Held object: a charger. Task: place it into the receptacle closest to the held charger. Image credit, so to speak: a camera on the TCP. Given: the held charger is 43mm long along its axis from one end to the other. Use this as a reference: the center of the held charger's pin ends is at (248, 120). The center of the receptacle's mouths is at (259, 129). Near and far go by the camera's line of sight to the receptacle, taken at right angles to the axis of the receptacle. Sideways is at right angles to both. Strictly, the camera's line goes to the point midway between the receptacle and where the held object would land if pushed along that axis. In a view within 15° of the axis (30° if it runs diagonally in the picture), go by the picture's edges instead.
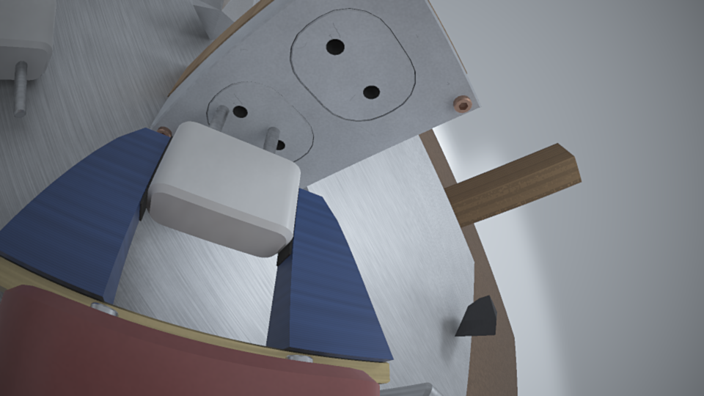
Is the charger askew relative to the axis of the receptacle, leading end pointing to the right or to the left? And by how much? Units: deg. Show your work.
Leading end at (248, 120)
30 mm back along its center line: (226, 188)
If it were straight, that would be at (226, 188)
The difference has a component of 0.0 px to the left
At about 3.51 px/mm, that's 0.0 / 3.51 = 0.0 mm
Its rear end leans asin(0.0 / 30) = 0° that way
Final answer: 0°
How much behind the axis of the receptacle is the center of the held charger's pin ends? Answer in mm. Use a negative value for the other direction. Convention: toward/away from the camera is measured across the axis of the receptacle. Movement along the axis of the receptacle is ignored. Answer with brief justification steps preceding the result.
Leading end at (248, 120), receptacle at (259, 129)
Gap along the axis ≈ 0.1 mm
Pushed straight in, it lands at (249, 119)
Its miss has a component of 5.7 px toward the viewer
Scale that way ≈ 2.17 px/mm
Offset = 5.7 / 2.17 = 2.6 mm
Final answer: -2.6
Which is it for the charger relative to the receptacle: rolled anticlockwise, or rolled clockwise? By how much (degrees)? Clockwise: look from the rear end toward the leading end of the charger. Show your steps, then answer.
Across its leading end, its midline runs from (217, 107) to (279, 133)
Matched to the receptacle, that would run from (224, 98) to (272, 140)
So it's rolled about 23° anticlockwise
Final answer: anticlockwise, 23°
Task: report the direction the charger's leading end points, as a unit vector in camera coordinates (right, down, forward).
[0.00, -0.79, 0.61]
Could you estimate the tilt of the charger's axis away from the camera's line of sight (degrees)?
42°
